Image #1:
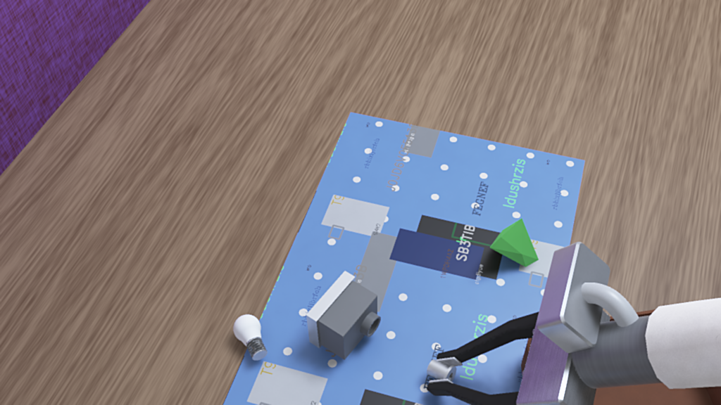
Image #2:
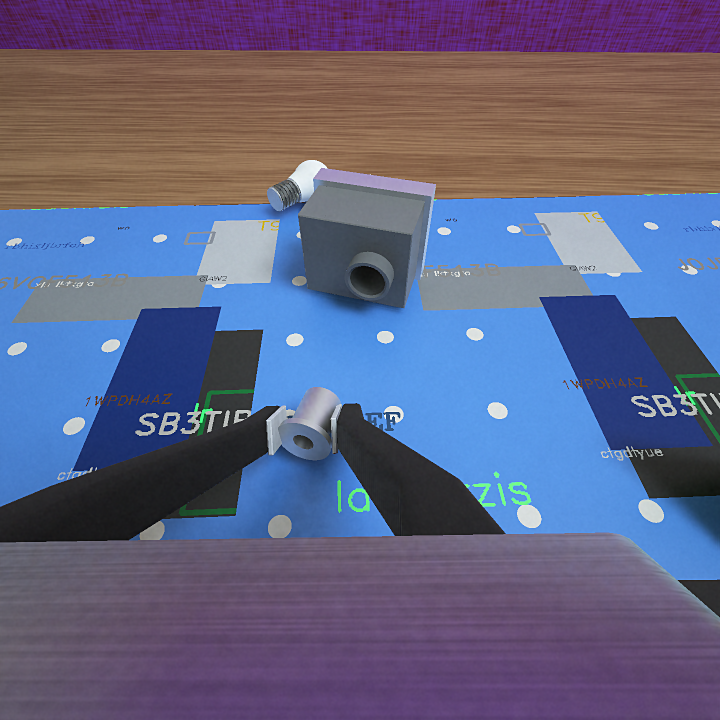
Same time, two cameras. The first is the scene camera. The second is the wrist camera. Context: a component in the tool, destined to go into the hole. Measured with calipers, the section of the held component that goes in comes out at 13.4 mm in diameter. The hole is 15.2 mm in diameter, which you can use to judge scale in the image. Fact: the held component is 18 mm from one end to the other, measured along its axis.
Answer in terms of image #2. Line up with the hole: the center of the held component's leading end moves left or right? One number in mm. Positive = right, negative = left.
-2.6
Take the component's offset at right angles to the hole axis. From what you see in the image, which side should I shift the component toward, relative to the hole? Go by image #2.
The left
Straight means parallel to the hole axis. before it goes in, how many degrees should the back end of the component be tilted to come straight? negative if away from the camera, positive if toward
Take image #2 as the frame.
-9°
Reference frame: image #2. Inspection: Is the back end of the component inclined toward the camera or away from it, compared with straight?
The back end is inclined 9° toward the camera.
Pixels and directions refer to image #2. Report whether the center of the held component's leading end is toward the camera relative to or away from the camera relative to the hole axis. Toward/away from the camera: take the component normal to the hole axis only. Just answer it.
Away
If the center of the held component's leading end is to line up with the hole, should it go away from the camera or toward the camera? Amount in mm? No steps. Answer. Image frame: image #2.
Toward, 7.5 mm
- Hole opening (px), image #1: [374, 326]
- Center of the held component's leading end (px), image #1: [431, 366]
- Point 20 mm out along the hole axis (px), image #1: [394, 339]
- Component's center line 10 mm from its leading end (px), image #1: [441, 372]
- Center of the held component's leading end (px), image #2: [322, 400]
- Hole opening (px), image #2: [366, 282]
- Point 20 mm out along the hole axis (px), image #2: [352, 314]
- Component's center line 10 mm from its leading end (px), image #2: [312, 422]
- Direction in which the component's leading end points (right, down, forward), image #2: [0.27, -0.64, 0.72]
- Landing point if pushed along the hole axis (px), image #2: [367, 296]
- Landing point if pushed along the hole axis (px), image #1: [374, 331]
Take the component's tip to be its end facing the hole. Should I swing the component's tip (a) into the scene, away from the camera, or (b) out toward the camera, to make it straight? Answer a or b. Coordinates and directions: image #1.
b
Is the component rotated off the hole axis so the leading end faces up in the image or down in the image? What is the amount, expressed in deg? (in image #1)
Down, 5°
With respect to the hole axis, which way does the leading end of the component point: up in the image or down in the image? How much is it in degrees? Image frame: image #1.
Down, 5°
